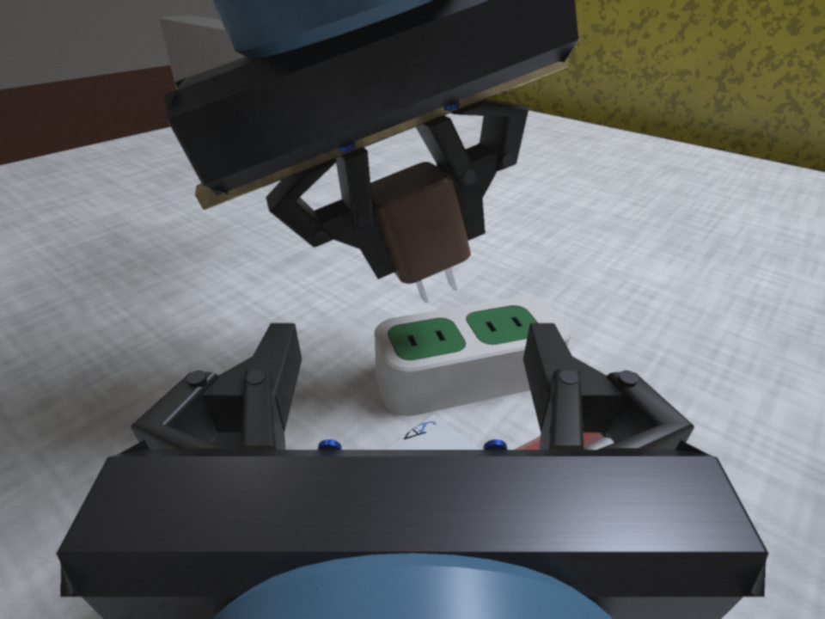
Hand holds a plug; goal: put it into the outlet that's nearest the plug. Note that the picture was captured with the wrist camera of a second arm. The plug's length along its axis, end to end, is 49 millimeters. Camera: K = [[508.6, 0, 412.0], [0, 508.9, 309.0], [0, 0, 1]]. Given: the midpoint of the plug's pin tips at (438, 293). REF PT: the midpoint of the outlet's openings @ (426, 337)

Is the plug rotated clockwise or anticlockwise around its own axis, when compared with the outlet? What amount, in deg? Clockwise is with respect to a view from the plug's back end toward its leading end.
anticlockwise, 2°

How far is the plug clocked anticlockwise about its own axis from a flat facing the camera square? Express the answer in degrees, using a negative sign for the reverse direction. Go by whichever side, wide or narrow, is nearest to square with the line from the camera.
+12

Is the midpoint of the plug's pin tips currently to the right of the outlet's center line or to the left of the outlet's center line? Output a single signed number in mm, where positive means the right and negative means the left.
+4.3

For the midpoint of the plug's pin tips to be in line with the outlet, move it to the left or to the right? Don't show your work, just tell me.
left

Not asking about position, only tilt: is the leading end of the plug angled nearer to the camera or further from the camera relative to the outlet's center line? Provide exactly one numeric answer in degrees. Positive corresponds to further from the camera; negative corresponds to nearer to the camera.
0

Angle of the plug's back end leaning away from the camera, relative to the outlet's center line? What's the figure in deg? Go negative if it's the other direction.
0

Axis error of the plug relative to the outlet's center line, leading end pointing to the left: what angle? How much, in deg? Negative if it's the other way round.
-17

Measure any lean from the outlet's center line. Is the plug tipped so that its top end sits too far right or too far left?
left

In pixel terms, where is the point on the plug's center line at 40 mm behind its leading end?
(411, 204)

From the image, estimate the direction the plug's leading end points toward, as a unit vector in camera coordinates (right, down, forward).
[0.28, 0.79, 0.54]

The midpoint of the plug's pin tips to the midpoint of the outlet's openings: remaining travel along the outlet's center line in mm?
23.7 mm

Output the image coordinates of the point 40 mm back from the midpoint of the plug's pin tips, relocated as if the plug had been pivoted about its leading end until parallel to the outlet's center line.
(444, 200)

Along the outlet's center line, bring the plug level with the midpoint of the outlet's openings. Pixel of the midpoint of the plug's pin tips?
(436, 339)
